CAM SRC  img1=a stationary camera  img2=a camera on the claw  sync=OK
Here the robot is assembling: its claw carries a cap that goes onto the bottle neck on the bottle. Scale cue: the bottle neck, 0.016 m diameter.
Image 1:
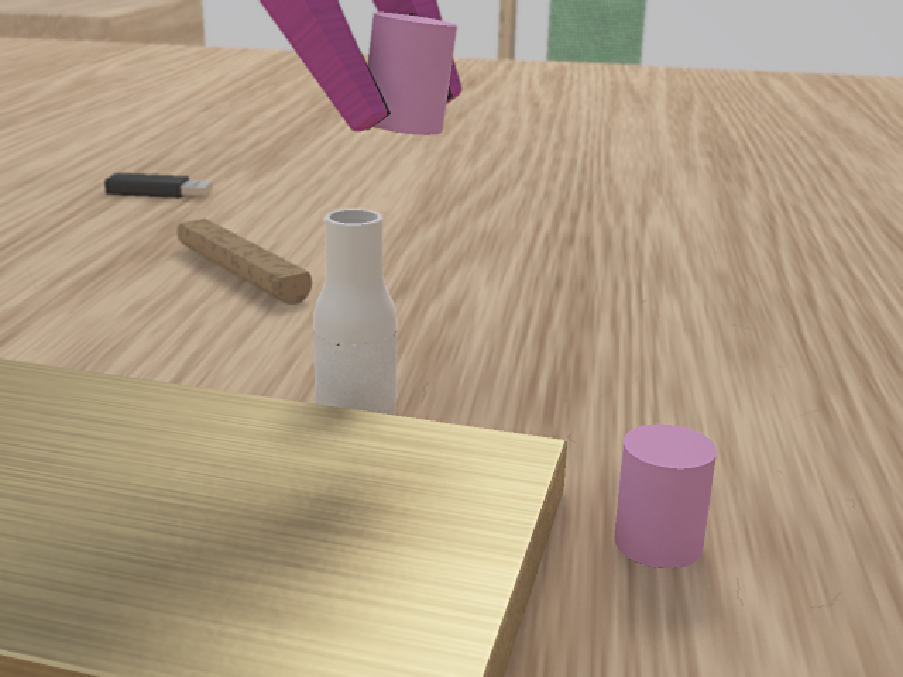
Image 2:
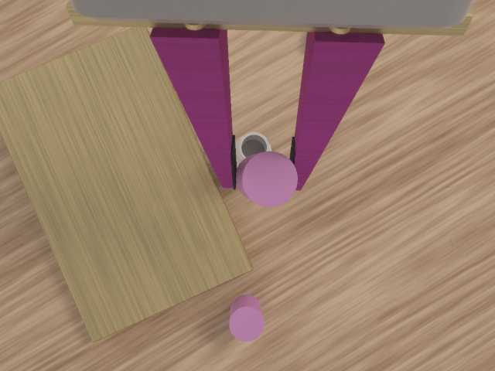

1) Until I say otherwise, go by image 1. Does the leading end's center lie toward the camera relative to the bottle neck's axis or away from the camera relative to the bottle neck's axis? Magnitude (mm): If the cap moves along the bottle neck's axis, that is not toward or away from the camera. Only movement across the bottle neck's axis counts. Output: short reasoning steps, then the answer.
Leading end at (401, 126), bottle neck at (353, 216)
Gap along the axis ≈ 26.9 mm
Pushed straight on, it lands at (401, 228)
Its miss has a component of 11.5 px toward the camera
Scale that way ≈ 1.09 px/mm
Offset = 11.5 / 1.09 = 10.6 mm
=> 10.6 mm toward
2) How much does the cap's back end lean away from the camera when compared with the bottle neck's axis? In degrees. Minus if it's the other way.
+2
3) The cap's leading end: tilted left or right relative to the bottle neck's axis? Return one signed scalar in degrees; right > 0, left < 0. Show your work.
Leading end at (401, 126)
20 mm back along its center line: (412, 45)
If it were straight, that would be at (402, 44)
The difference has a component of 10.2 px right
At about 4.07 px/mm, that's 10.2 / 4.07 = 2.5 mm
Its back end leans asin(2.5 / 20) = 7° that way, so its leading end points left
=> -7
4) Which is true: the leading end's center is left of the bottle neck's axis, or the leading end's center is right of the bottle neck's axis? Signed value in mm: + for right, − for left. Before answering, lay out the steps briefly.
Leading end at (401, 126), bottle neck at (353, 216)
Gap along the axis ≈ 26.9 mm
Pushed straight on, it lands at (401, 228)
Its miss has a component of 47.8 px right
Scale that way ≈ 3.75 px/mm
Offset = 47.8 / 3.75 = 12.7 mm
=> +12.7
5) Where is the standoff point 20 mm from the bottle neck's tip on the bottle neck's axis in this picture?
(352, 143)
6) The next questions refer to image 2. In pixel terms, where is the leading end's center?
(258, 177)
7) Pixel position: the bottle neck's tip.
(254, 147)
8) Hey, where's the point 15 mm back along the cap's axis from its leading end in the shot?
(264, 178)
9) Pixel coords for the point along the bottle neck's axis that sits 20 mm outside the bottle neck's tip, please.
(255, 142)
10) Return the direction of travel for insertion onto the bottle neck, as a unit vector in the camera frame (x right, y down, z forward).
[-0.05, 0.02, 1.00]
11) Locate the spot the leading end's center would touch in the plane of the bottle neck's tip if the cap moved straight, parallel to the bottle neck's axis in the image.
(255, 179)
